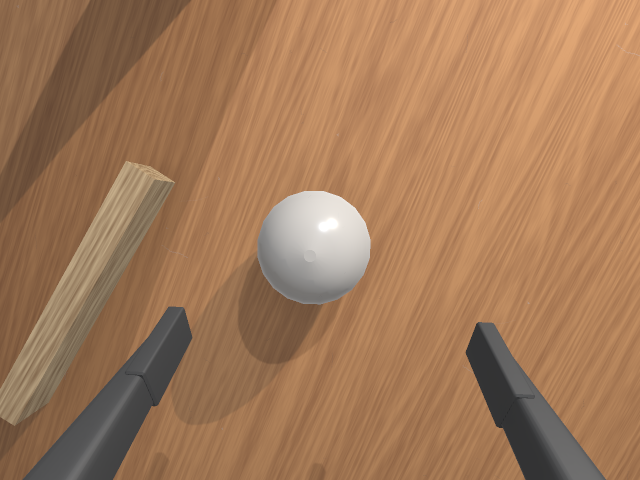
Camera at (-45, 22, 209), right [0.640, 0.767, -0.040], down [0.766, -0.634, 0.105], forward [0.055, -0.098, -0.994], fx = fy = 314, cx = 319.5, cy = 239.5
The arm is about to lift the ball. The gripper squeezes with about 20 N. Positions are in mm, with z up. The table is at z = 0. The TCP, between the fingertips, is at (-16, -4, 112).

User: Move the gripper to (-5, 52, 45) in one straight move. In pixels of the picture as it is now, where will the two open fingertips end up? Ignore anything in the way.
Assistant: (339, 226) and (516, 233)

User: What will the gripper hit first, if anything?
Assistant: The ball

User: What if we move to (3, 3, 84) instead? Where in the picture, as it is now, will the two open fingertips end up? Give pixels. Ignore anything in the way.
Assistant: (263, 321) and (484, 333)

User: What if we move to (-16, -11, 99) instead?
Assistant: (191, 319) and (438, 332)

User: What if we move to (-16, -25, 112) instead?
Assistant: (143, 361) and (417, 376)

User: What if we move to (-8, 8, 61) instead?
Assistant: (266, 280) and (455, 289)

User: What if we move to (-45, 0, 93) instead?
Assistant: (169, 240) and (409, 250)

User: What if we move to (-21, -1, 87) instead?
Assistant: (214, 287) and (440, 297)
